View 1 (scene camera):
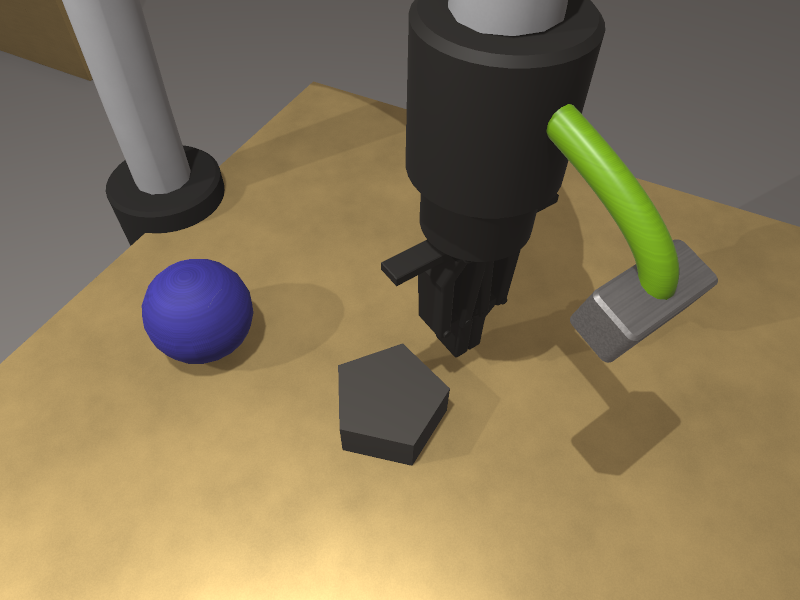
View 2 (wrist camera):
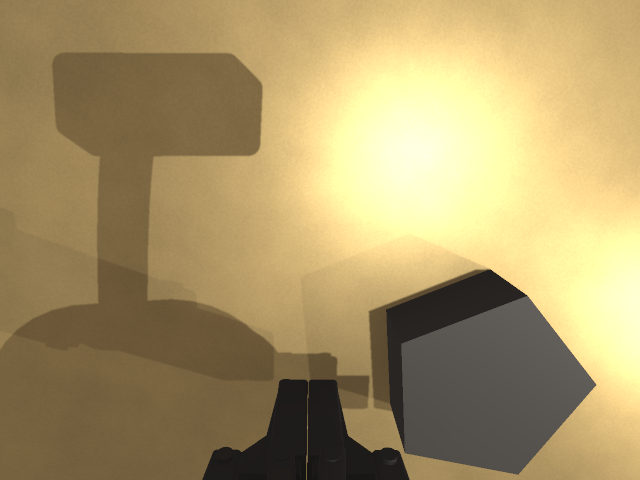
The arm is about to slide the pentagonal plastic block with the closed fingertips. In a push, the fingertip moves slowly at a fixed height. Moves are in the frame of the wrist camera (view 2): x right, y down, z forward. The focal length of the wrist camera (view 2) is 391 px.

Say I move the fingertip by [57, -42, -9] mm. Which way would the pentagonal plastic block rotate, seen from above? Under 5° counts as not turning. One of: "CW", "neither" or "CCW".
CW

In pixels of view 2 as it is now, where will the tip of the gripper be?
[475, 292]

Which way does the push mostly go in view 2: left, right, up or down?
right

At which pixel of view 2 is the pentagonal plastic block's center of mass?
[473, 371]

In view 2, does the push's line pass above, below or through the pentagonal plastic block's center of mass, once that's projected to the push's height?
Above it
